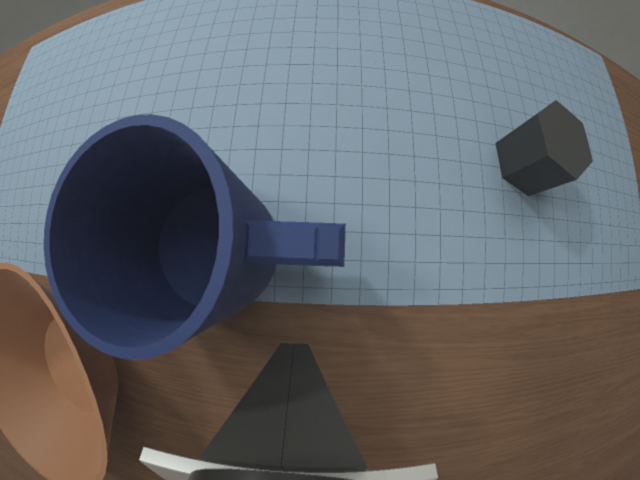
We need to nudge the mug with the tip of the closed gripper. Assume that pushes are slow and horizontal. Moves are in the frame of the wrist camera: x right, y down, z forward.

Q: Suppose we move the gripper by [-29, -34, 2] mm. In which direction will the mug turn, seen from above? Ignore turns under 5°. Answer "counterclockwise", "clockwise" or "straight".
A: straight

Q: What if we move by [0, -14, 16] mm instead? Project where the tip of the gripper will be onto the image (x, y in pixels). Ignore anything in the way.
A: [297, 310]

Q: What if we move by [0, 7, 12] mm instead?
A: [297, 355]

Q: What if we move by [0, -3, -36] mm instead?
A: [286, 379]

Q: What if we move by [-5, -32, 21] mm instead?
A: [288, 271]

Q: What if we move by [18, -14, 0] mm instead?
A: [335, 318]

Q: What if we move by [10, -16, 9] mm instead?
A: [317, 310]

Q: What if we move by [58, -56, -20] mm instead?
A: [446, 217]
